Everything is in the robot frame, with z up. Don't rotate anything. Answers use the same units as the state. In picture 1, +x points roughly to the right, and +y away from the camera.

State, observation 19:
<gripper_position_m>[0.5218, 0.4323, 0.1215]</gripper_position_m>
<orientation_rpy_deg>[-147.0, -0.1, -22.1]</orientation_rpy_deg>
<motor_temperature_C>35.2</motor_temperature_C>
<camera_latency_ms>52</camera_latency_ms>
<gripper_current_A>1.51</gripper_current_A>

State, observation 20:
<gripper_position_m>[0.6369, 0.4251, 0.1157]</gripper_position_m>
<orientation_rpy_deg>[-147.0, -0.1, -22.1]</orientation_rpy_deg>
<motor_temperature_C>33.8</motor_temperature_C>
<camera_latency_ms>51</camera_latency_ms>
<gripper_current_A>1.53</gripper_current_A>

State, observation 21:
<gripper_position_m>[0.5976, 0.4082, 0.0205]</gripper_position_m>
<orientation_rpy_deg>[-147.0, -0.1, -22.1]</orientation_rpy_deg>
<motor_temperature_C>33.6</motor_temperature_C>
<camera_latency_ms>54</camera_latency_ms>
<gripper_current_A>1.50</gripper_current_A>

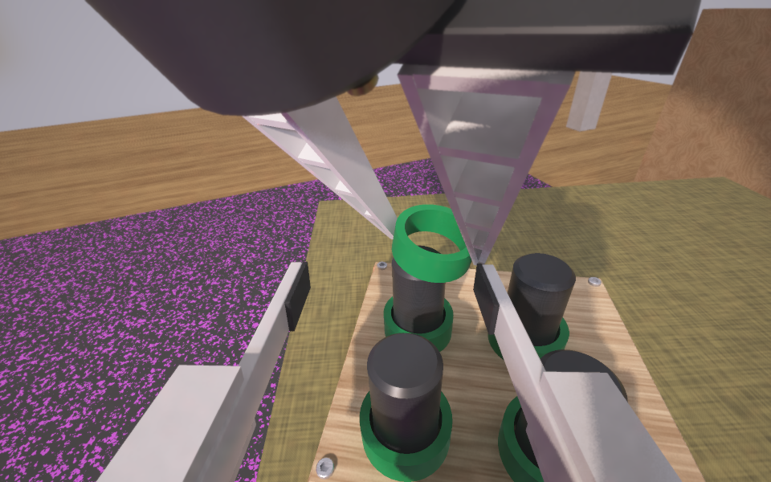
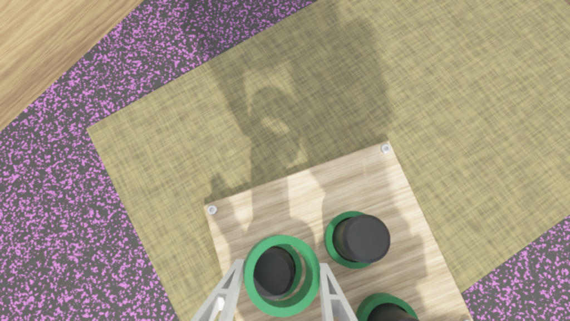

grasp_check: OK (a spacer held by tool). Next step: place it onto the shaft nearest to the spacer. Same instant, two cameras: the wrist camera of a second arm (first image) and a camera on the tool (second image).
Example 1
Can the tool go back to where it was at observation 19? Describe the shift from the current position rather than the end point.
[-0.0758, 0.0241, 0.1010]
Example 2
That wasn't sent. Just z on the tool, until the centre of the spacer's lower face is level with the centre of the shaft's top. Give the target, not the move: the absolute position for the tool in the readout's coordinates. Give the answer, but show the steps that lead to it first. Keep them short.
Now at [0.5976, 0.4082, 0.0205]
Move by [0.0000, 0.0000, -0.0038]
x: 0.5976 + 0.0000 = 0.5976
y: 0.4082 + 0.0000 = 0.4082
z: 0.0205 - 0.0038 = 0.0167
Final answer: [0.5976, 0.4082, 0.0167]
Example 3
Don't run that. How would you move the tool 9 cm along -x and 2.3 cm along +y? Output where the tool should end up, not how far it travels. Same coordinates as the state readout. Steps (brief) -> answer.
Now at [0.5976, 0.4082, 0.0205]
Move by [-0.0900, 0.0230, 0.0000]
x: 0.5976 - 0.0900 = 0.5076
y: 0.4082 + 0.0230 = 0.4312
z: 0.0205 + 0.0000 = 0.0205
Final answer: [0.5076, 0.4312, 0.0205]
